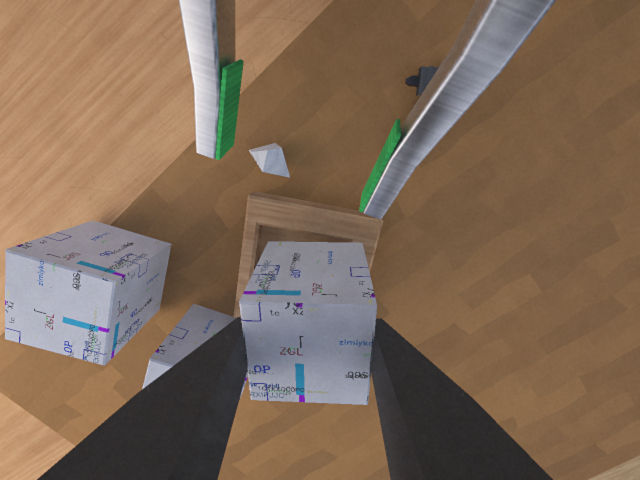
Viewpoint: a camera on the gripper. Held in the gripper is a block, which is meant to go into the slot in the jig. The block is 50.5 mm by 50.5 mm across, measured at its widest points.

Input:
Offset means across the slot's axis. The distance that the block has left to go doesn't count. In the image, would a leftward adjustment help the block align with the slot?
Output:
Yes

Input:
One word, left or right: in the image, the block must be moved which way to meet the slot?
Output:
left

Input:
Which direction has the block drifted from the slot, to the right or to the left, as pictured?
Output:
It has drifted to the right.

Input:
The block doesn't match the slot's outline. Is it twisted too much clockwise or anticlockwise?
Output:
anticlockwise

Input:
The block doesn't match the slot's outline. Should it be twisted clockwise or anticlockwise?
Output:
clockwise

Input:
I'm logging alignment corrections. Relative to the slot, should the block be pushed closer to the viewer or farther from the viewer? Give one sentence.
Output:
It should be pushed farther from the viewer.

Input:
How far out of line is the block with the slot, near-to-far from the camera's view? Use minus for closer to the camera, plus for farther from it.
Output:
-1.7 mm

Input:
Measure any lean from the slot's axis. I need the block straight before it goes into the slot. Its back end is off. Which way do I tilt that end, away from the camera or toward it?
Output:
Toward the camera.

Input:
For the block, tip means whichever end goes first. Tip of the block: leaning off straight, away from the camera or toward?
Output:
Toward

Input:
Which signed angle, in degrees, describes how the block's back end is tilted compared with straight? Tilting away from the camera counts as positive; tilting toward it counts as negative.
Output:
+6°
